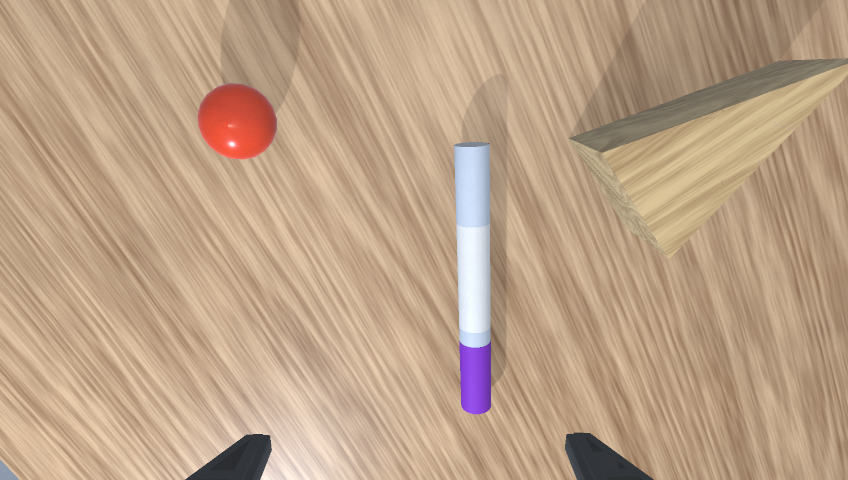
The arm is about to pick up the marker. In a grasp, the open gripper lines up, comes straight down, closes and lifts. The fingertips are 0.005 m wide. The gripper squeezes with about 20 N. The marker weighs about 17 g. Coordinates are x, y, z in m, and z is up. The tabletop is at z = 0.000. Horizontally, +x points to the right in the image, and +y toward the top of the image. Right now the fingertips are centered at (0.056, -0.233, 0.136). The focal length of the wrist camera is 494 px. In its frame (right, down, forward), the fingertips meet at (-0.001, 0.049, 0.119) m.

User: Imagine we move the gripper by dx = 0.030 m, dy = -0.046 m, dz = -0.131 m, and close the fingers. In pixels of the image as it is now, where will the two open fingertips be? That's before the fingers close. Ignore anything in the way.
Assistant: (407, 337) and (543, 336)

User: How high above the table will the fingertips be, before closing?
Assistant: 0.005 m

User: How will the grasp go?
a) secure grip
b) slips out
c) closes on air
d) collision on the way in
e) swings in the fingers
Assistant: a
